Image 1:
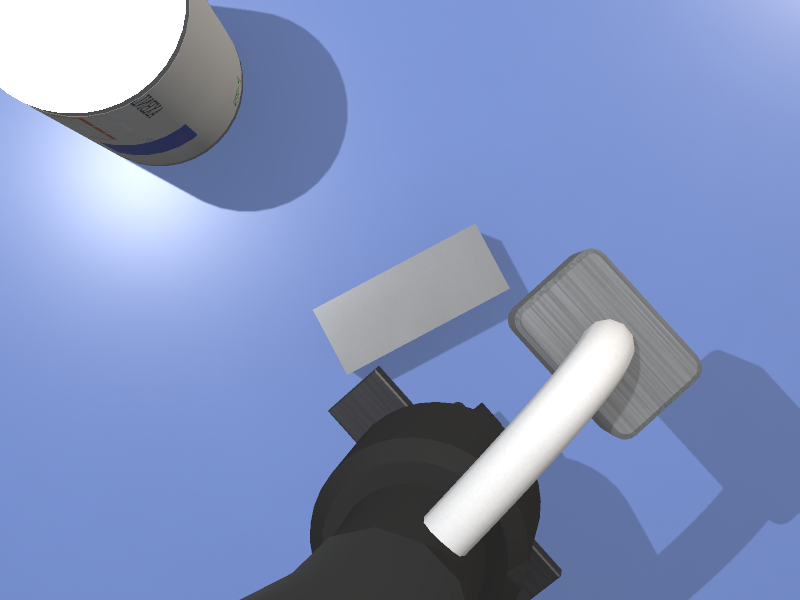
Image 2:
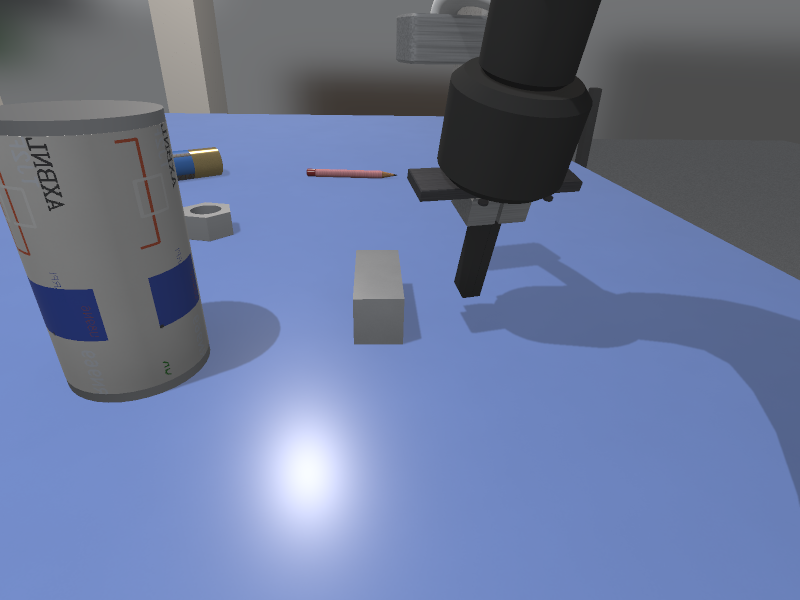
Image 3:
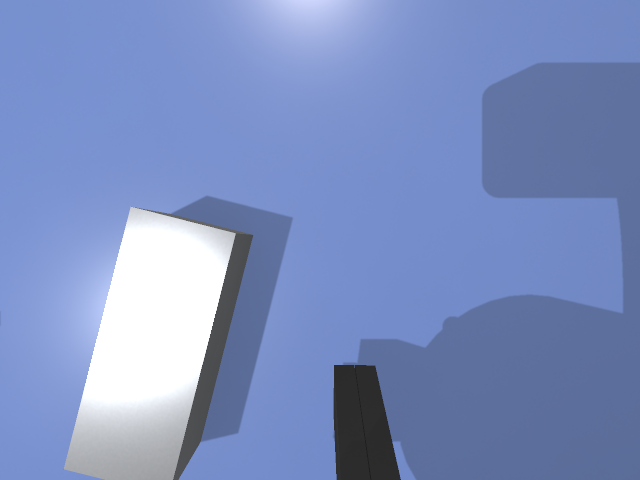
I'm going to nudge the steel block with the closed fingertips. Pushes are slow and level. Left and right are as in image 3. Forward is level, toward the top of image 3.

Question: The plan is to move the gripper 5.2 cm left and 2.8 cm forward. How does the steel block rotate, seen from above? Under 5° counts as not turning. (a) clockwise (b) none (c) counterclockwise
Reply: c
